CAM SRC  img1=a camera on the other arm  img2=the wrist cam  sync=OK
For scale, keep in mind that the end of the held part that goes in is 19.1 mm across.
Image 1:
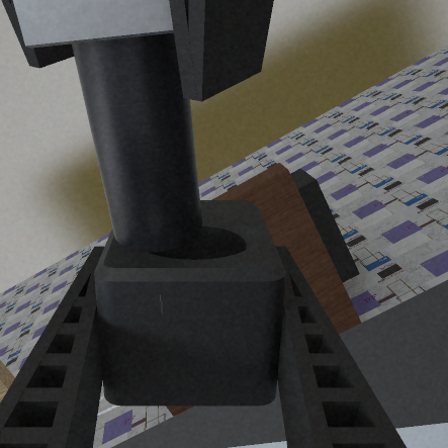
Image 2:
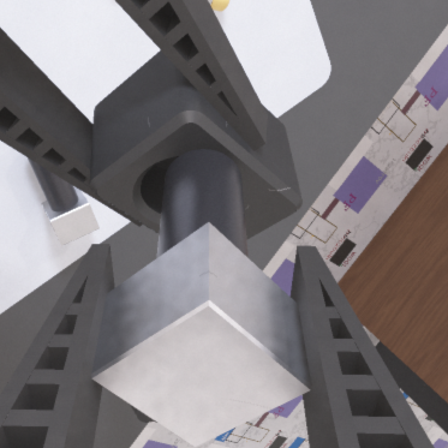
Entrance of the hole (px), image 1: [193, 234]
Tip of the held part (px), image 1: [158, 226]
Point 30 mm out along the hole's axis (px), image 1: [194, 93]
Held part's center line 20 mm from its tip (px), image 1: [144, 139]
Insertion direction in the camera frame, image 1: [0.00, 0.92, 0.39]
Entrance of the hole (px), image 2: [185, 194]
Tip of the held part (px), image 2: [203, 183]
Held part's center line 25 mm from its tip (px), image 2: [202, 246]
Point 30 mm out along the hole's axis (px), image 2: [193, 291]
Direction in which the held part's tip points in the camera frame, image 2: [0.04, -0.63, 0.78]
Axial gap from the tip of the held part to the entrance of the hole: 2.9 mm
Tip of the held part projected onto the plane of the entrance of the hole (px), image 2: [202, 174]
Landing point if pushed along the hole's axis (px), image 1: [158, 238]
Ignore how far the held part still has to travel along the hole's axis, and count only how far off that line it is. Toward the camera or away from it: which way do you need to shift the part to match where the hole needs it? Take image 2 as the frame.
Away
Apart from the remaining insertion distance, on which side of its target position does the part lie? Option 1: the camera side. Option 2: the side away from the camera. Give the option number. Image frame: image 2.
1
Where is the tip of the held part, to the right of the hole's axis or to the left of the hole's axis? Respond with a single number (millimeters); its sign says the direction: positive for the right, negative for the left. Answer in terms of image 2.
4.6
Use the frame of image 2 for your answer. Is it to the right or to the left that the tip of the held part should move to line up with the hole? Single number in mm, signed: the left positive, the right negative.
4.6
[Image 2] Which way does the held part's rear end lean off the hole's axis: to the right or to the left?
Left
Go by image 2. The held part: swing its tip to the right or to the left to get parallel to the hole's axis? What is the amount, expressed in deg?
4 deg left
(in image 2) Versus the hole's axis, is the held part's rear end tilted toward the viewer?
Yes
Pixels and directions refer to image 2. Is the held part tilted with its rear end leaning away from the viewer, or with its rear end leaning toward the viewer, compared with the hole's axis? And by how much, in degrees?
14 deg toward
